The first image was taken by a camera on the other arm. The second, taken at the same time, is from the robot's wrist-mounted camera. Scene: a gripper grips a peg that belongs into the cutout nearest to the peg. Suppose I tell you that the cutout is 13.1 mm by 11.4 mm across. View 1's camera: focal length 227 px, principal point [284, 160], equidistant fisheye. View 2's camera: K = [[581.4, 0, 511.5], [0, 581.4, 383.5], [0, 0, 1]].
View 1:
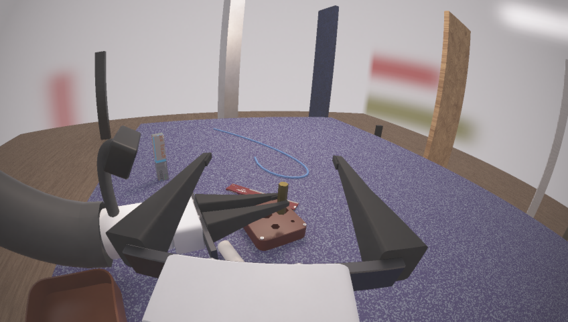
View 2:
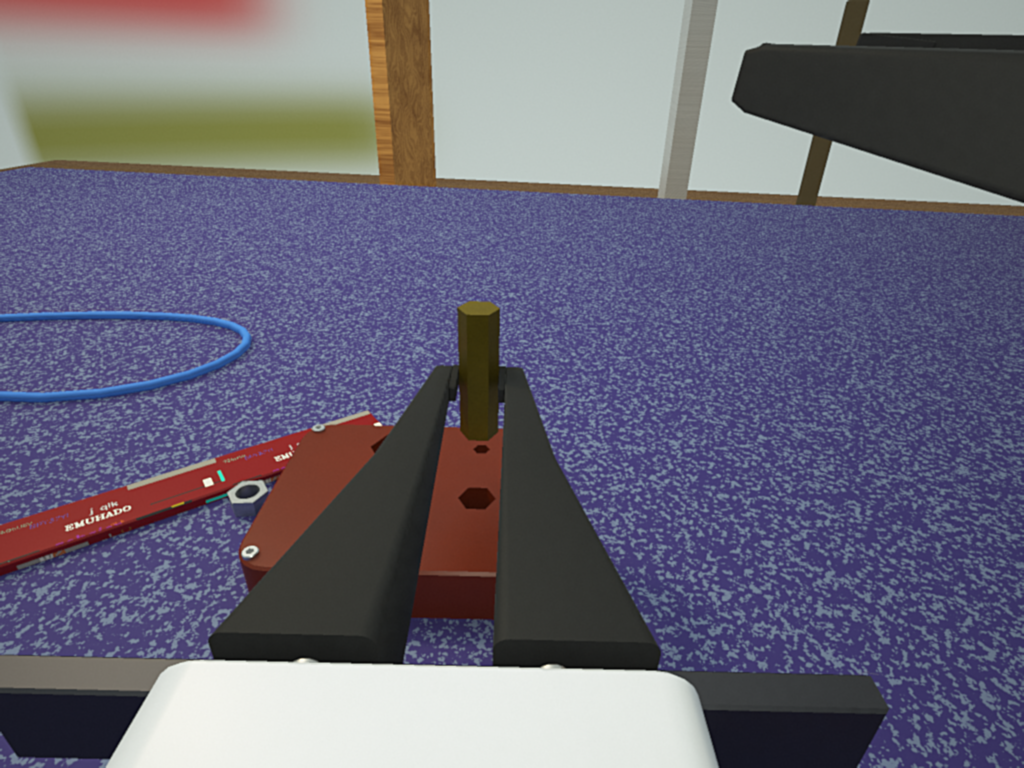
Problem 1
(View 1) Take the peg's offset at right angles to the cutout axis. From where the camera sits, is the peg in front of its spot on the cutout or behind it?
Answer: behind
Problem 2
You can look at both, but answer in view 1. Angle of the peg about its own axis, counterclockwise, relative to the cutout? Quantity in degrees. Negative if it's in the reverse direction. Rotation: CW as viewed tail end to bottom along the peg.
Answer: 0
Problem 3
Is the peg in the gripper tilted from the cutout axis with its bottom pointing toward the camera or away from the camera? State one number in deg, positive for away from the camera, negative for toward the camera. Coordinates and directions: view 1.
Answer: 0
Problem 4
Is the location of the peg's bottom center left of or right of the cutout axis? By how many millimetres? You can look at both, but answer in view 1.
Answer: right, 6.2 mm
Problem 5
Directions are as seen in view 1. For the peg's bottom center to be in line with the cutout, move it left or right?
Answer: left
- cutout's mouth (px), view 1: [275, 226]
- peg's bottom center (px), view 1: [281, 212]
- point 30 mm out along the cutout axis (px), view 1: [276, 209]
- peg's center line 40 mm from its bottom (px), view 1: [283, 186]
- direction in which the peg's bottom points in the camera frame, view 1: [-0.08, 0.92, 0.37]
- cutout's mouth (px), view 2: [476, 498]
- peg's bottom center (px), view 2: [479, 431]
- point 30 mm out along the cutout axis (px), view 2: [476, 424]
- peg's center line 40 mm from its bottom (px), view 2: [478, 320]
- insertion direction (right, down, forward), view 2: [-0.02, 0.88, 0.48]
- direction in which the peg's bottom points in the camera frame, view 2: [-0.02, 0.88, 0.48]
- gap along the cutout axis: 22.9 mm
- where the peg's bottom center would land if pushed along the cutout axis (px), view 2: [479, 485]
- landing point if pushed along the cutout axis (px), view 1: [279, 225]
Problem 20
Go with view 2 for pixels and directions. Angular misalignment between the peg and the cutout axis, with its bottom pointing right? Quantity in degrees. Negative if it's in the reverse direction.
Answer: 0
